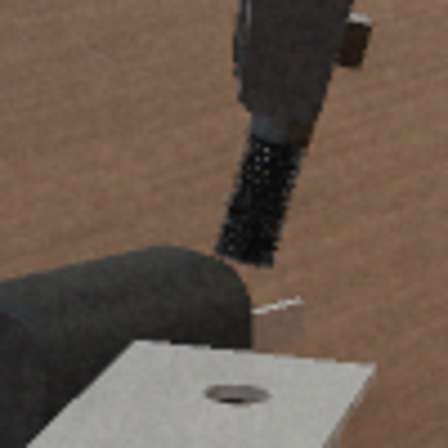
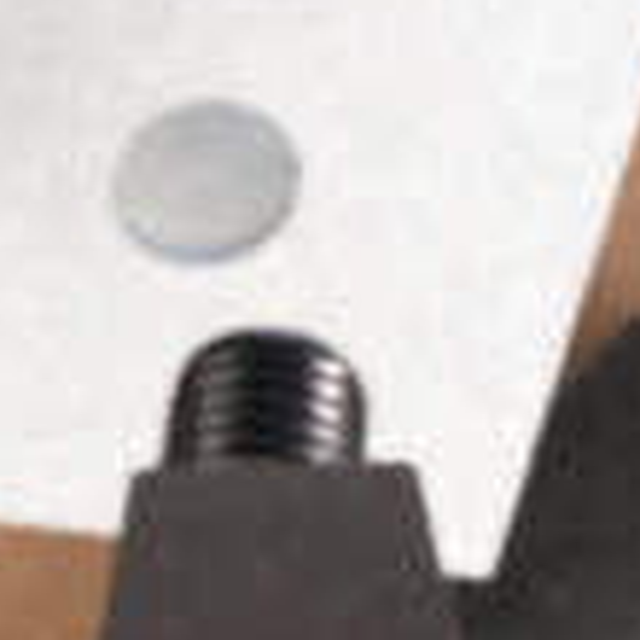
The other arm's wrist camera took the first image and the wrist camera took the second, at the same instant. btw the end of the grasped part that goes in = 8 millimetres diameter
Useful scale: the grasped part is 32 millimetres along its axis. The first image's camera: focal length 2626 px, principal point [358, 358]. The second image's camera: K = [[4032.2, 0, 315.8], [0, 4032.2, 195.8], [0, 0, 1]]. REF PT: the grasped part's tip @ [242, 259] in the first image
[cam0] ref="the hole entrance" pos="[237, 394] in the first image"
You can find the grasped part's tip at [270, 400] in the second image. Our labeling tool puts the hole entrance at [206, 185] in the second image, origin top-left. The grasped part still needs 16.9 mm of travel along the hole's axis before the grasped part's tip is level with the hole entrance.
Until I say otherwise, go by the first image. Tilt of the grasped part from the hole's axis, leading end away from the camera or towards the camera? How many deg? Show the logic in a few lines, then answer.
If it were straight, the grasped part would be seen about 75° from end-on
It's seen about 81° from end-on
Its rear end leans 81 - 75 = 6° away from the camera, so its leading end points towards the camera
Final answer: 6 deg towards
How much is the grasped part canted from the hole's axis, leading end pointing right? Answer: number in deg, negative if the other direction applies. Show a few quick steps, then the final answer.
Leading end at [242, 259]
10 mm back along its center line: [265, 179]
If it were straight, that would be at [246, 178]
The difference has a component of 19.7 px right
At about 8.42 px/mm, that's 19.7 / 8.42 = 2.3 mm
Its rear end leans asin(2.3 / 10) = 13° that way, so its leading end points left
Final answer: -13
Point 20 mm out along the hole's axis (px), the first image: [244, 234]
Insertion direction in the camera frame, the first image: [-0.06, 0.96, 0.28]
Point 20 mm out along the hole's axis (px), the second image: [281, 445]
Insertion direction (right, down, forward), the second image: [-0.17, -0.50, 0.85]
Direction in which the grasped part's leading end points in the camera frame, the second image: [0.07, -0.58, 0.81]
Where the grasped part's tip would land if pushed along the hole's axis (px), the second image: [207, 183]
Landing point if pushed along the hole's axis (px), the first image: [236, 394]
